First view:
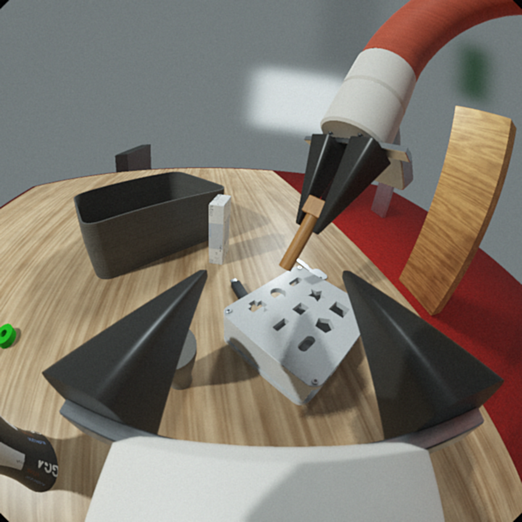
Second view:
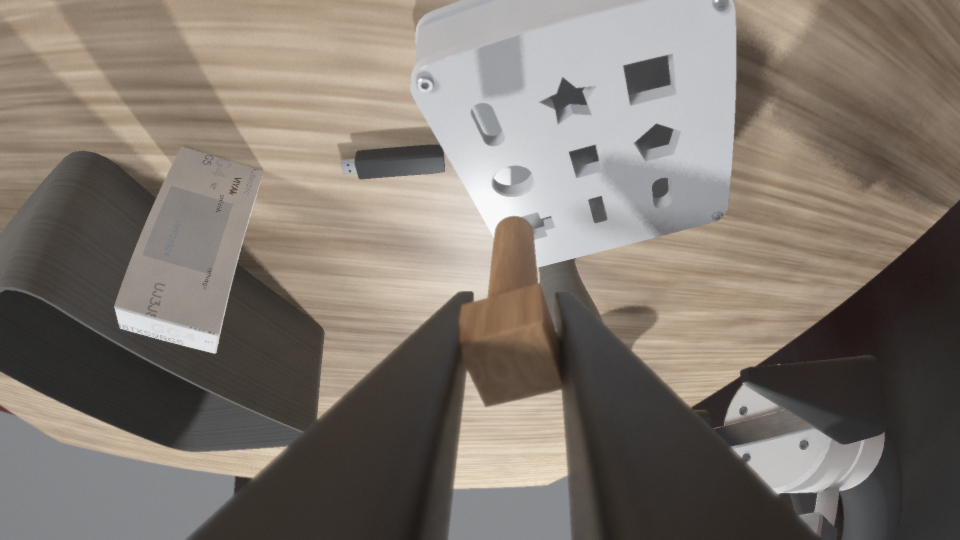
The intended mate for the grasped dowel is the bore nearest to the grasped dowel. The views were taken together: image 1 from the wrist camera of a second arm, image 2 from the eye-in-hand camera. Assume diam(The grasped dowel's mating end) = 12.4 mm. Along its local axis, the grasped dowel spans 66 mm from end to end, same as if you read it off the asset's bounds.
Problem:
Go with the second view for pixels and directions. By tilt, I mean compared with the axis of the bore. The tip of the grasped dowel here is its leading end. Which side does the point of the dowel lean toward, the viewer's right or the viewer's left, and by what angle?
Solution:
The viewer's right, 3°

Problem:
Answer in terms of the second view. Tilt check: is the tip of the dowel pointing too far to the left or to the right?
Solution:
right

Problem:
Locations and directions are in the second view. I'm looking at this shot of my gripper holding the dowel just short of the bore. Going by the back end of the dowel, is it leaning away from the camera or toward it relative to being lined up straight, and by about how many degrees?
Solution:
Toward the camera, 29°

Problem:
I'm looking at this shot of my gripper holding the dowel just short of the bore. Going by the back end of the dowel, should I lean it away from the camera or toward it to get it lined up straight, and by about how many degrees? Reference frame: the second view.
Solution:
Away from the camera, 29°

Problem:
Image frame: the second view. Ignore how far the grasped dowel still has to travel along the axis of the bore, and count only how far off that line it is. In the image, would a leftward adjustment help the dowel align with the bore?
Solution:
No

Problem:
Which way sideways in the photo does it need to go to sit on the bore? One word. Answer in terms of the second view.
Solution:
right

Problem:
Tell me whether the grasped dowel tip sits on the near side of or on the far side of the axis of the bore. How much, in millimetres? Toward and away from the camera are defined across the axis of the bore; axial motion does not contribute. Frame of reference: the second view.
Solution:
Near side, 3.8 mm

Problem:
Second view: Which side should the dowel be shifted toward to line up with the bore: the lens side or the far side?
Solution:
the far side
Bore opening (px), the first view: [278, 293]
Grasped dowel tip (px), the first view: [284, 268]
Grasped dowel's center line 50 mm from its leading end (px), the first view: [312, 218]
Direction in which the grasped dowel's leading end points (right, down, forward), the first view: [-0.47, 0.86, 0.20]
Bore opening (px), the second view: [513, 181]
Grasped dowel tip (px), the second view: [513, 234]
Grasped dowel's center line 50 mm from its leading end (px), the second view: [513, 322]
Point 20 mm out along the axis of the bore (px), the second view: [520, 224]
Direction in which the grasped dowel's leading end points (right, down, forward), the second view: [0.06, -0.46, 0.89]
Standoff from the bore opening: 26.4 mm
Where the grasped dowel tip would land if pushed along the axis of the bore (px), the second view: [505, 175]
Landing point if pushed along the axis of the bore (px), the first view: [279, 290]

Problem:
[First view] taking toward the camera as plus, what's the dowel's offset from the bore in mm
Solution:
-4.4 mm

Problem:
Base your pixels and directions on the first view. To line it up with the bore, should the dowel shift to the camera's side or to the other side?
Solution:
the camera's side

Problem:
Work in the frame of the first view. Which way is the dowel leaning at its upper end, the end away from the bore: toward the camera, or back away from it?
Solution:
Back away from it

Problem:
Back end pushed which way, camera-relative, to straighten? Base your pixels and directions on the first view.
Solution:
Toward the camera.
